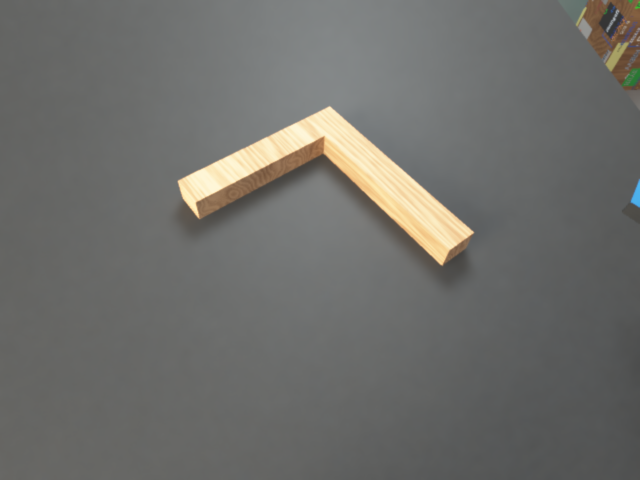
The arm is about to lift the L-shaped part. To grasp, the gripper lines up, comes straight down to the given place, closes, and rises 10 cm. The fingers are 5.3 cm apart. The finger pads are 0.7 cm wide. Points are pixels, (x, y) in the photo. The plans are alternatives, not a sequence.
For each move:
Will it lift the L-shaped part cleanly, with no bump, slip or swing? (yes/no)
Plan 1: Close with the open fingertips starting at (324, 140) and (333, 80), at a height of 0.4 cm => no
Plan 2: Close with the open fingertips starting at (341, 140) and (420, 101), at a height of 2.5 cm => no
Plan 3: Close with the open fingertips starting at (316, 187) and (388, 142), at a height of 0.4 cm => yes
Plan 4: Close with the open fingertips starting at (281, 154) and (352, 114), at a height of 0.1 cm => no
